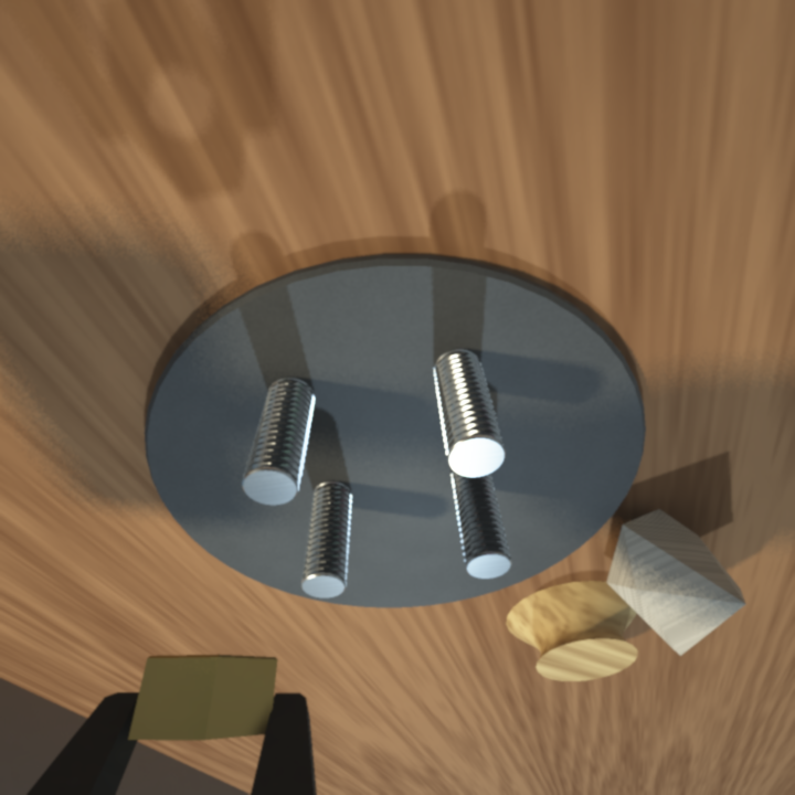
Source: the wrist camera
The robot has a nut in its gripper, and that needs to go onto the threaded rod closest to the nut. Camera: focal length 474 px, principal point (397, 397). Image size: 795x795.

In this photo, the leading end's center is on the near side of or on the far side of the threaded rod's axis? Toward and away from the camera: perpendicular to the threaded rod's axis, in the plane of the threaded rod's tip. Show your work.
Leading end at (212, 658), threaded rod at (269, 488)
Gap along the axis ≈ 25.8 mm
Pushed straight on, it lands at (252, 506)
Its miss has a component of 21.1 px to the far side
Scale that way ≈ 3.61 px/mm
Offset = 21.1 / 3.61 = 5.8 mm
=> far side

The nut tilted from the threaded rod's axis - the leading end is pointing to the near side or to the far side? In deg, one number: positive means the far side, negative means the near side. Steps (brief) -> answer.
If it were straight, the nut would be seen about 68° from end-on
It's seen about 87° from end-on
Its back end leans 87 - 68 = 19° to the far side, so its leading end points to the near side
=> -19

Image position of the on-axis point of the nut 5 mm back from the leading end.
(205, 701)

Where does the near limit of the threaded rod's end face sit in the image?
(274, 470)

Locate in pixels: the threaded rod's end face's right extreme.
(297, 493)

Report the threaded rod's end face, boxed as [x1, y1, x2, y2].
[241, 469, 297, 505]

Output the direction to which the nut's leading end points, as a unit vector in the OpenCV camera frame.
[-0.01, -0.85, 0.52]

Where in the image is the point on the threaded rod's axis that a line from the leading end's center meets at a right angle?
(234, 641)
